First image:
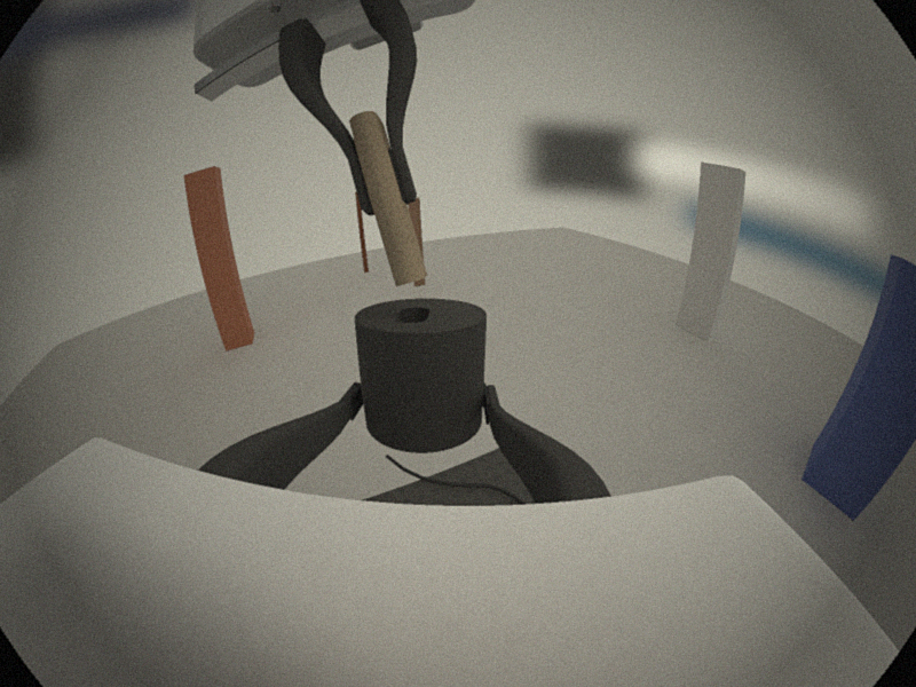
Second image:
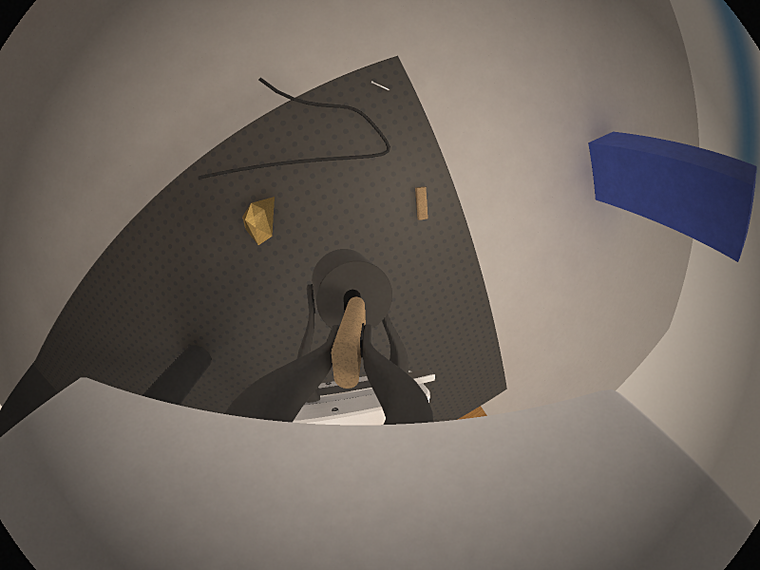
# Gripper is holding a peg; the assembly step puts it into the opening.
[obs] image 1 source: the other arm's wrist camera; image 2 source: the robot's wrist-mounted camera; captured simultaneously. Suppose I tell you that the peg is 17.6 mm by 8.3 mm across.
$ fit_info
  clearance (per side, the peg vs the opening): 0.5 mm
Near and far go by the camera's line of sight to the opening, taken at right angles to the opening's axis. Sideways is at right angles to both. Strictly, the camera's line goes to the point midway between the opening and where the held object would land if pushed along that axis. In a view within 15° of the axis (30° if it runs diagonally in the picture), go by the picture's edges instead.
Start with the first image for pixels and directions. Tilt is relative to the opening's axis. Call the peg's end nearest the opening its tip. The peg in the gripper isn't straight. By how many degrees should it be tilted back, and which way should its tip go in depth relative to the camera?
7°, tip away from the camera

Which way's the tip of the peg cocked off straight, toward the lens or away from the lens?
Toward

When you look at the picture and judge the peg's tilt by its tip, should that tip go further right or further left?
The tip should go further left.

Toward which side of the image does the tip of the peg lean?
Right
